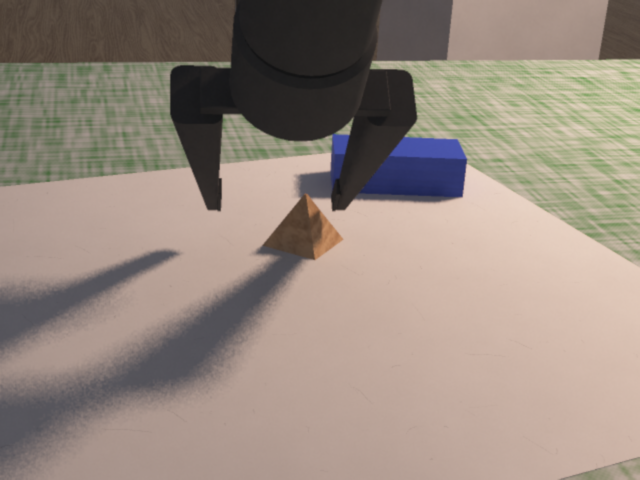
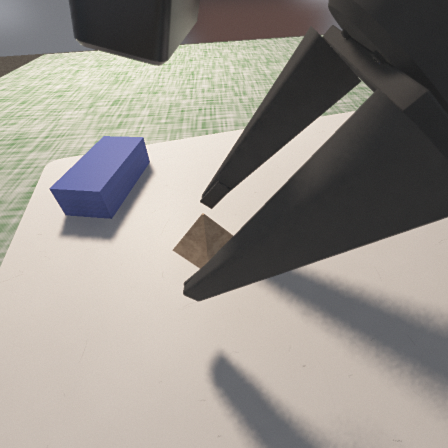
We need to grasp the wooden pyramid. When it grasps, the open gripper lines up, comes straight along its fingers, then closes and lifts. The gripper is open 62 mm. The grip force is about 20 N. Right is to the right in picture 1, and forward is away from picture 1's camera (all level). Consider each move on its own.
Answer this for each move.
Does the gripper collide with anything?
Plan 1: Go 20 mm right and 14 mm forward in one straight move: No
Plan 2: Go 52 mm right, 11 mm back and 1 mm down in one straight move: No
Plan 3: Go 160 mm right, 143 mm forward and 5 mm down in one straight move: Yes
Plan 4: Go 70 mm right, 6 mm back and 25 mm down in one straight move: Yes
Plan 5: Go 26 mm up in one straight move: No
